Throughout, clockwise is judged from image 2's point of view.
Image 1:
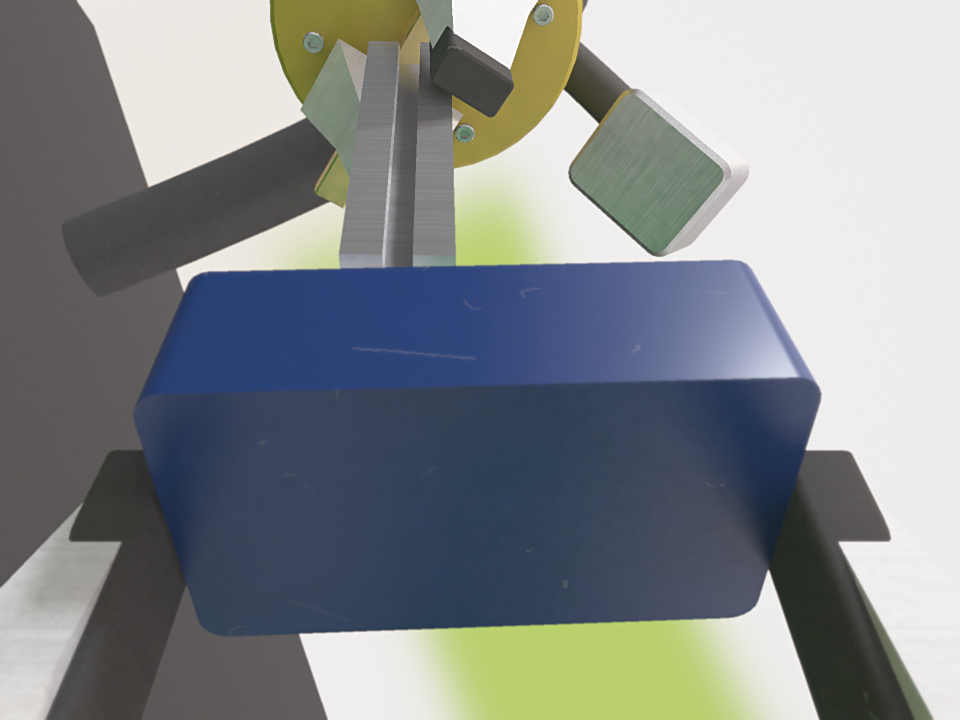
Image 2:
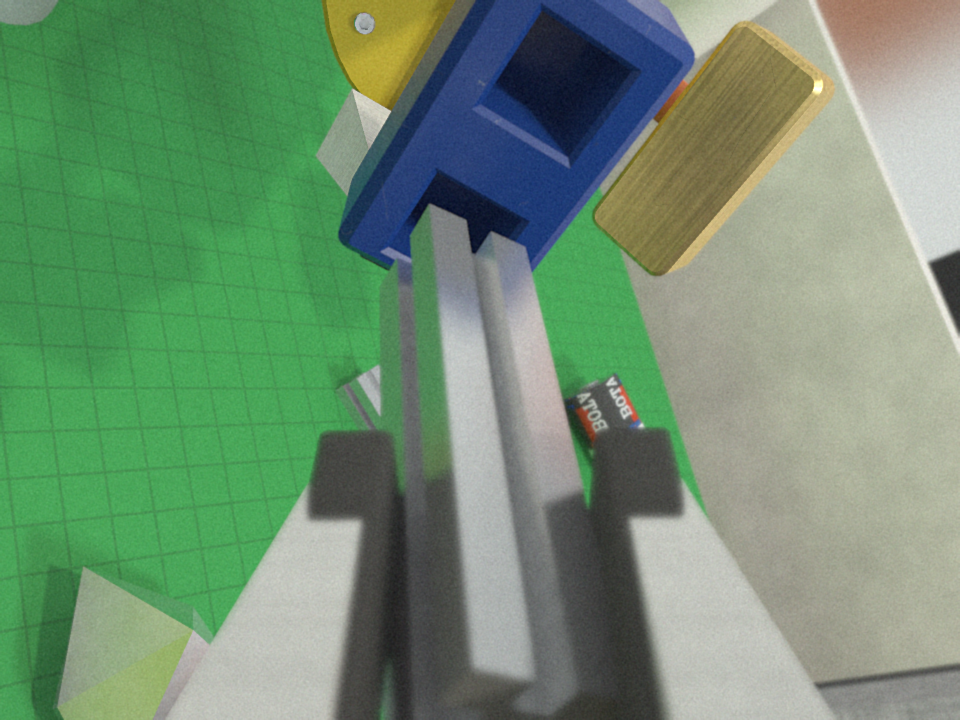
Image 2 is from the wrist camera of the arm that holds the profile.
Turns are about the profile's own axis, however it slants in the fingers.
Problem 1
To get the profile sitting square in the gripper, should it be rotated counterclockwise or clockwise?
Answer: counterclockwise
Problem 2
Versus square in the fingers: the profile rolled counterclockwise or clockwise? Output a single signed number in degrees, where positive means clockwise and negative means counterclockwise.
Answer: +31
